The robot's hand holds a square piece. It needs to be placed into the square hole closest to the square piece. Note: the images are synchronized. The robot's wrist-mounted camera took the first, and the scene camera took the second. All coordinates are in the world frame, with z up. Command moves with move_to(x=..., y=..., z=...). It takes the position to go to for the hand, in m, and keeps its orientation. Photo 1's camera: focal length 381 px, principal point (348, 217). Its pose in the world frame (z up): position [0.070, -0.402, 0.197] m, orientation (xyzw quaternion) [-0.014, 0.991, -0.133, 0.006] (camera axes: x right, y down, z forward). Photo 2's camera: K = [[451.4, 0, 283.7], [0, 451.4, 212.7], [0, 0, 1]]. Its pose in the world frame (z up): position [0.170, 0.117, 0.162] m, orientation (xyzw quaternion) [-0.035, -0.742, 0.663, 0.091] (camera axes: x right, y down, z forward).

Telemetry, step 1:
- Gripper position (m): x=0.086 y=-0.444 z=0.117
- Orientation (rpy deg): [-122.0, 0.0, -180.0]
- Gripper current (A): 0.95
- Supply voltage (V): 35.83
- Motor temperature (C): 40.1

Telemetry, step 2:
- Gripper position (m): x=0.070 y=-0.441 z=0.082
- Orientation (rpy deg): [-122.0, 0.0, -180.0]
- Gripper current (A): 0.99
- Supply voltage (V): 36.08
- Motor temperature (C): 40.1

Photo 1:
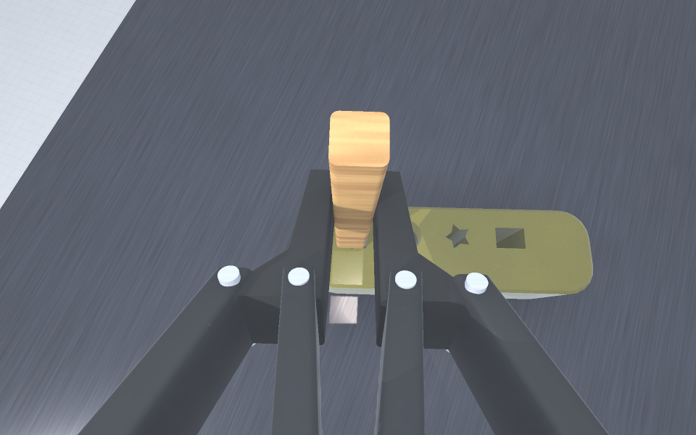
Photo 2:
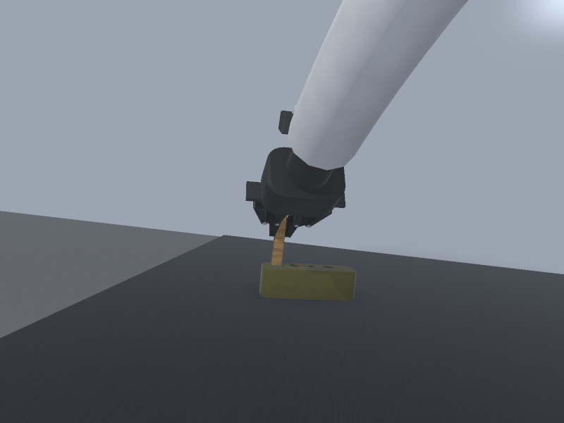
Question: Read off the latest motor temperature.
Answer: 40.1 C
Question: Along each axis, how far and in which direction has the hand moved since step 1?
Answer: x=-0.016 y=0.003 z=-0.035
